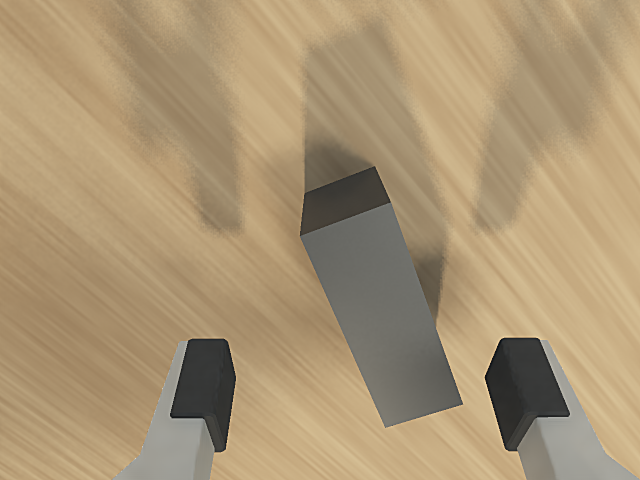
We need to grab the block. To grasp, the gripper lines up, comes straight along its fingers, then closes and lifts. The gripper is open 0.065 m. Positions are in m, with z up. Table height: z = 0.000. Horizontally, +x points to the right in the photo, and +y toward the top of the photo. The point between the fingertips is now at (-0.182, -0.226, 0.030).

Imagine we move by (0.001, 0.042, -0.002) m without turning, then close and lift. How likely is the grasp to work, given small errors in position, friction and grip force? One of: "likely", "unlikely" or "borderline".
borderline

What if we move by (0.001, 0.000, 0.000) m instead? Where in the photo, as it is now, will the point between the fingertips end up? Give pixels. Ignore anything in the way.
(366, 358)

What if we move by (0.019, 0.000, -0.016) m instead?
(424, 324)

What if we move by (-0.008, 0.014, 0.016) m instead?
(329, 349)
